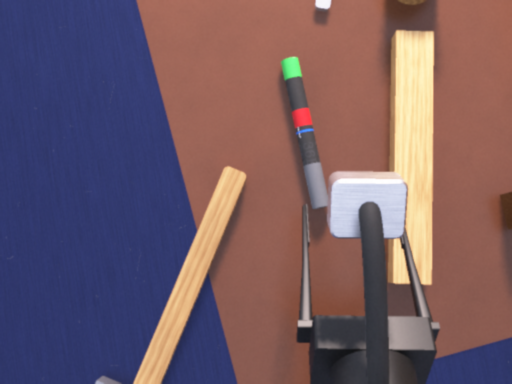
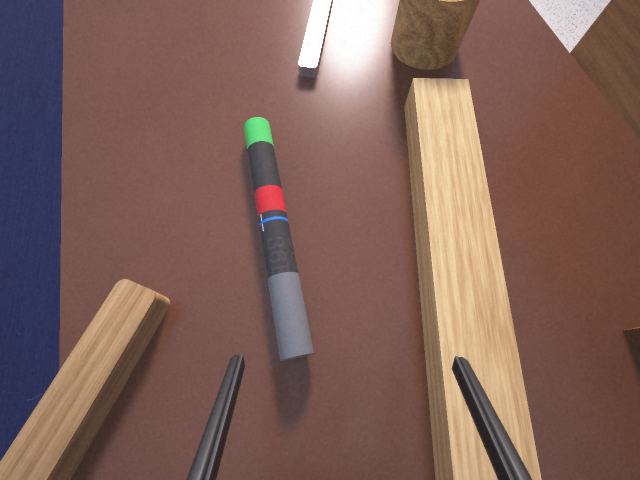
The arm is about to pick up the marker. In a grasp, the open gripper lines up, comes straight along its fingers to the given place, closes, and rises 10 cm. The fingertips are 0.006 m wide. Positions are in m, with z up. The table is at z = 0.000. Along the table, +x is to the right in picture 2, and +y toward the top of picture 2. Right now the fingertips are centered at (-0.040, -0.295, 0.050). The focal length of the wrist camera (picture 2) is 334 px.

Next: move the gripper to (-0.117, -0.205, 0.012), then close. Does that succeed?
No

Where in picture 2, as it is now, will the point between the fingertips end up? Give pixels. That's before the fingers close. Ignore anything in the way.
(201, 192)
